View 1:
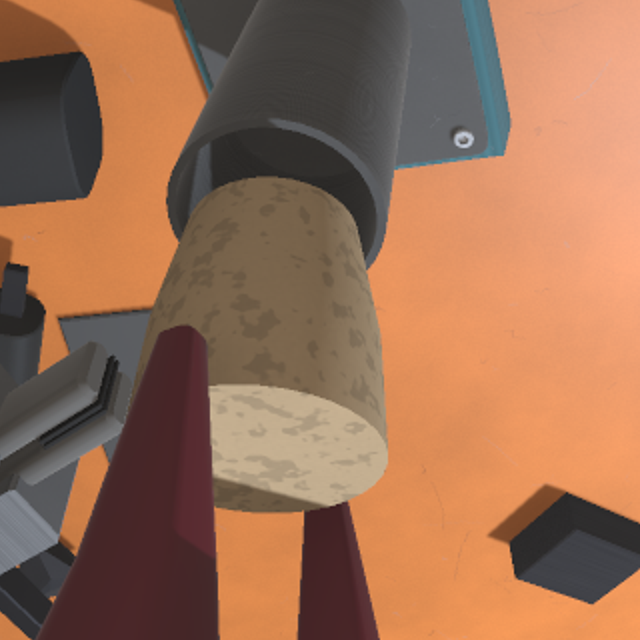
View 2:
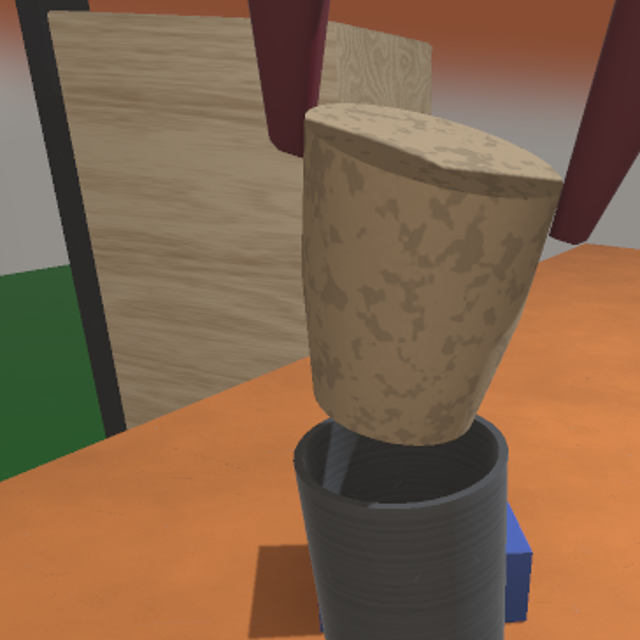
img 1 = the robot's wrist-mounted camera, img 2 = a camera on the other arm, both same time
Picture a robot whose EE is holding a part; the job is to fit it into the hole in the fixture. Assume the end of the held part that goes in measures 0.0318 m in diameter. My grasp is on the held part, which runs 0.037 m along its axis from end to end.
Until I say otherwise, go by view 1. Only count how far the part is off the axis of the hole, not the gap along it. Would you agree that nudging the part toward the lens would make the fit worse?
Yes
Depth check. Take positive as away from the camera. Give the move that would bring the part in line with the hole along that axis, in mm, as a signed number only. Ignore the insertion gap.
+2
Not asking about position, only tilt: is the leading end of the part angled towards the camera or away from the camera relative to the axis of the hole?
towards
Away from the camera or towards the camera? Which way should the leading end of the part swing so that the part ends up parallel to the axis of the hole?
away
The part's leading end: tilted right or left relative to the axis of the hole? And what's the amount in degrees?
left, 9 deg
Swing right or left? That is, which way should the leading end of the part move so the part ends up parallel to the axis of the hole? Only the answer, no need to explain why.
right
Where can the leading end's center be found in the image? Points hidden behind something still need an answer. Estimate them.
(272,237)
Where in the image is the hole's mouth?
(274,216)
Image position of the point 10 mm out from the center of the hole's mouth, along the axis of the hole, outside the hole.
(263,254)
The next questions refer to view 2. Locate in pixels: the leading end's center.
(395,401)
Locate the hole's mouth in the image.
(401,449)
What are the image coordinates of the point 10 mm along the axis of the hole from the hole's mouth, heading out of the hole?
(397,392)
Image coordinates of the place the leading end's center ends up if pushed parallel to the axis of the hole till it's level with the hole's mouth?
(398,444)
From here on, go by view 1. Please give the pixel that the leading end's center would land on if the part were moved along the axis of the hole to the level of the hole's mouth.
(281,208)
